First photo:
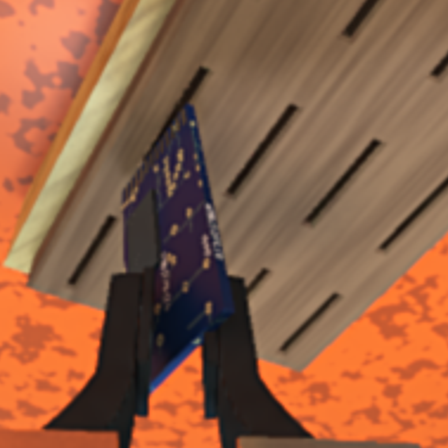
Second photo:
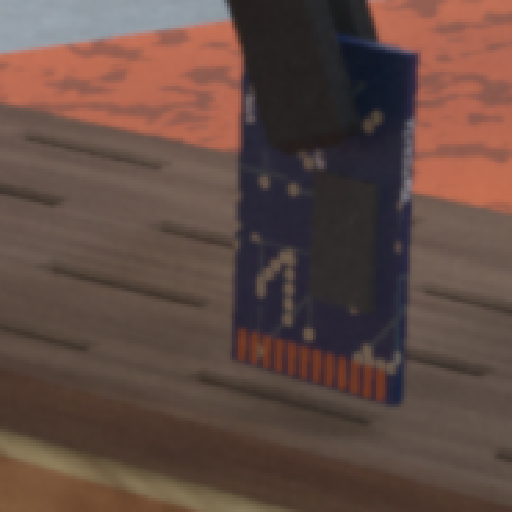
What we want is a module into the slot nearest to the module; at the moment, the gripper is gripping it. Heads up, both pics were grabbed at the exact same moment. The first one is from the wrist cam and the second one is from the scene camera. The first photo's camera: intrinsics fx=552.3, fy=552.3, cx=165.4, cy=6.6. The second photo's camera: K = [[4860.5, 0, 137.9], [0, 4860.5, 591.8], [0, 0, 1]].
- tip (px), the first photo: (156, 149)
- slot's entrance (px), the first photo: (173, 120)
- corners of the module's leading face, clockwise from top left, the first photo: (186, 102), (194, 105), (129, 192), (122, 190)
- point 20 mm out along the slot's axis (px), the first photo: (173, 199)
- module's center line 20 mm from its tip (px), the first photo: (165, 239)
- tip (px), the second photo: (315, 382)
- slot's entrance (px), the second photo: (283, 396)
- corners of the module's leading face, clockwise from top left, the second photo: (231, 360), (241, 358), (403, 405), (392, 407)
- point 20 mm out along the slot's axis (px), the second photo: (276, 226)
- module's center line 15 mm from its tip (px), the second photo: (321, 251)
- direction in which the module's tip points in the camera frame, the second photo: [-0.03, 0.96, 0.29]
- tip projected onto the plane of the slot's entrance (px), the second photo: (316, 409)
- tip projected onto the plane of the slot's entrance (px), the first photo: (156, 139)

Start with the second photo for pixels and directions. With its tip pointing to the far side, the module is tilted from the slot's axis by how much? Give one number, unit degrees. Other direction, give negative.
-5

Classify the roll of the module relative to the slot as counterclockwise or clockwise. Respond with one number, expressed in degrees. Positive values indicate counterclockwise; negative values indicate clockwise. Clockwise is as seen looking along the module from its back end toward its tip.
-4

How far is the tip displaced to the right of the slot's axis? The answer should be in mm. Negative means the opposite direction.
4

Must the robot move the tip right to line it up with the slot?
no

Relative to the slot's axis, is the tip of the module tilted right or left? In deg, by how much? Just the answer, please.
4° left

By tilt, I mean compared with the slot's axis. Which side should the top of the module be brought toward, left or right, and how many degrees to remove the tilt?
Left, 4°

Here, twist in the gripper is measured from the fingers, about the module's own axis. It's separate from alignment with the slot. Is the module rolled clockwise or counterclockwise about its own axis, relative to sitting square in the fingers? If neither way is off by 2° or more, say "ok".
clockwise

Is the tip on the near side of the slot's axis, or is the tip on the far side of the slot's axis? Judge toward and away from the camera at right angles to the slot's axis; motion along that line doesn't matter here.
near side

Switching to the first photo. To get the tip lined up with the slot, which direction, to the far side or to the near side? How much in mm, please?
5 mm to the near side
